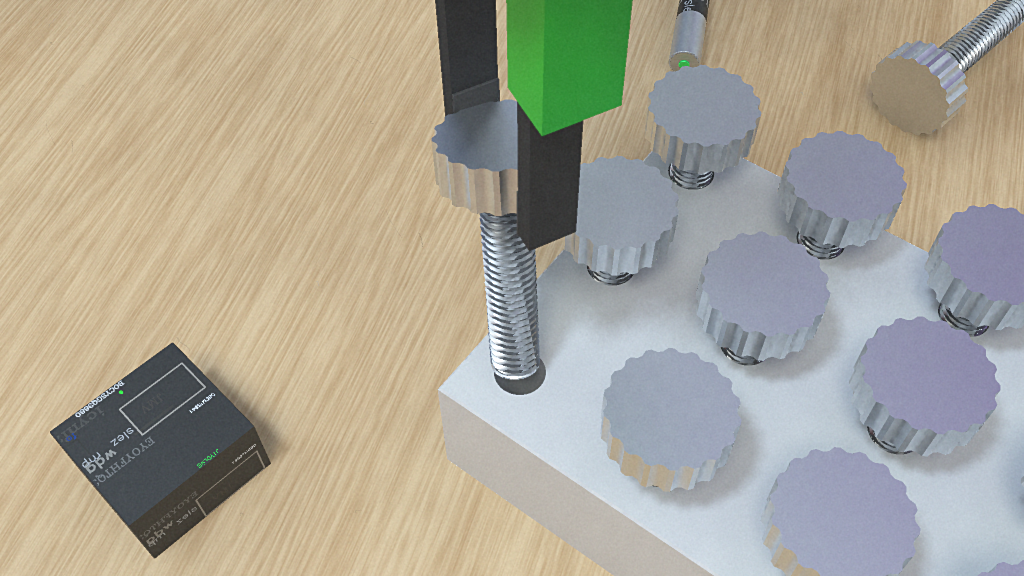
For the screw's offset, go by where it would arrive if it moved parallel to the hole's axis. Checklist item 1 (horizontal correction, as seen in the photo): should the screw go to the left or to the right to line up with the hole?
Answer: Right
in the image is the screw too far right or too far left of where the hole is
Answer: too far left
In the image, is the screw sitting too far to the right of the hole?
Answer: No
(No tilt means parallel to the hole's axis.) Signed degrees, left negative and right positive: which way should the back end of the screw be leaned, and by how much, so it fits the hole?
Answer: +2°
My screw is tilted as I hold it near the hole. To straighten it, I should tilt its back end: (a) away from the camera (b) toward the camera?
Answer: b
